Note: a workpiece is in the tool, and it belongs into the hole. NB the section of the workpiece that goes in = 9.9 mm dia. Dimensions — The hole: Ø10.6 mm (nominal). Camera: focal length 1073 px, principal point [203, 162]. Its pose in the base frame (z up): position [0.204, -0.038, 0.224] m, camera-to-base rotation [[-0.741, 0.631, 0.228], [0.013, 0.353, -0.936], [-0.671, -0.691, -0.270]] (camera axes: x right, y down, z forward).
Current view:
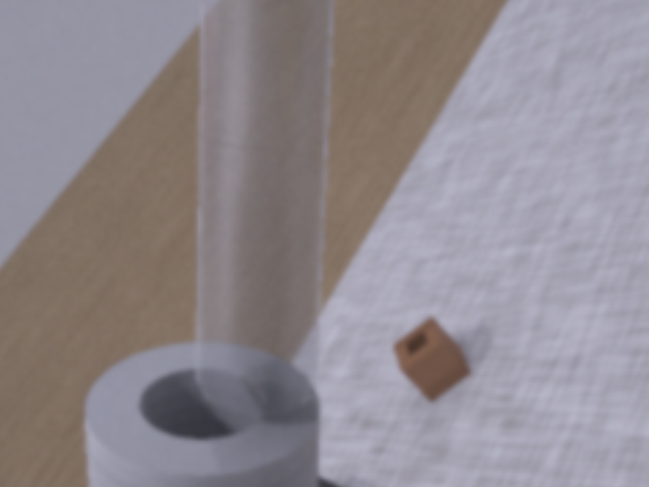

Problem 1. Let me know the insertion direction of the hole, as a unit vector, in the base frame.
[0.66, 0.00, -0.75]
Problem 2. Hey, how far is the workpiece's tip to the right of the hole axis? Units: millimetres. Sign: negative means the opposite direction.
4.5
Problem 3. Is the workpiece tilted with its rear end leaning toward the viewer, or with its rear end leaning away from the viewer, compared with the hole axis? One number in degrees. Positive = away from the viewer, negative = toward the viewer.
6
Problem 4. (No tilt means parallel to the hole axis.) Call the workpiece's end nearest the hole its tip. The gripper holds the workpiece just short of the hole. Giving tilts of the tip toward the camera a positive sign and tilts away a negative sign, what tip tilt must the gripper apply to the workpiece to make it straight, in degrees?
-6°
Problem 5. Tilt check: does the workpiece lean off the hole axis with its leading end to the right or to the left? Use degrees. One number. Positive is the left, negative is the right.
1
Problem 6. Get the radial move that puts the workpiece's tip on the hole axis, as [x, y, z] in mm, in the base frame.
[3.3, -0.5, 2.9]
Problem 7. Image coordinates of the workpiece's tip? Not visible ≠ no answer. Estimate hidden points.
[256, 390]
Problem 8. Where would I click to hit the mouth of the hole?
[202, 402]
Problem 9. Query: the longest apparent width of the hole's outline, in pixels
126 px
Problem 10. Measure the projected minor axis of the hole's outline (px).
71 px
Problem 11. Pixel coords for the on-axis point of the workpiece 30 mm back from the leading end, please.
[266, 28]
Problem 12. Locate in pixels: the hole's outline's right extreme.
[265, 402]
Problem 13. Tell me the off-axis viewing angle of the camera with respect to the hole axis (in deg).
57°
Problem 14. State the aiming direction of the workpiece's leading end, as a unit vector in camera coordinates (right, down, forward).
[-0.01, 0.97, 0.26]
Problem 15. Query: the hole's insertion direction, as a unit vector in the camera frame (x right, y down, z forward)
[0.01, 0.94, 0.35]
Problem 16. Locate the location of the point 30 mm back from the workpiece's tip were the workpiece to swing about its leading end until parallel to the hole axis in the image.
[258, 36]
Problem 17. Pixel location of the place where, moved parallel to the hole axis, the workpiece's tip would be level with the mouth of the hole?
[255, 404]
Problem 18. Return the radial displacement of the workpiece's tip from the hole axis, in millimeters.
4.5 mm
